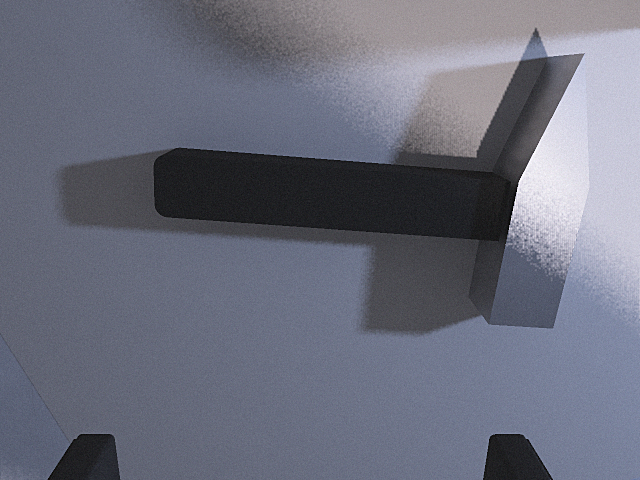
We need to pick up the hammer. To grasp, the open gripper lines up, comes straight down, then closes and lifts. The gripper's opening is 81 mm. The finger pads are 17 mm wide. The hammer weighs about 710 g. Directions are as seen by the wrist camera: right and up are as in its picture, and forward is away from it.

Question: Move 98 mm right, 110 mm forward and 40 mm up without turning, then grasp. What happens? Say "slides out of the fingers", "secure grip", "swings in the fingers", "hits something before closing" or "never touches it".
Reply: secure grip

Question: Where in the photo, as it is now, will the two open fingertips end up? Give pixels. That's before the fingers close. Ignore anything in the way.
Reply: (440, 263) and (619, 265)

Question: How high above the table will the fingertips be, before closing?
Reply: 27 mm

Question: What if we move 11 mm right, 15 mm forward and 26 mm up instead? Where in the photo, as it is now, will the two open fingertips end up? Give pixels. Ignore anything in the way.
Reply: (188, 337) and (507, 339)
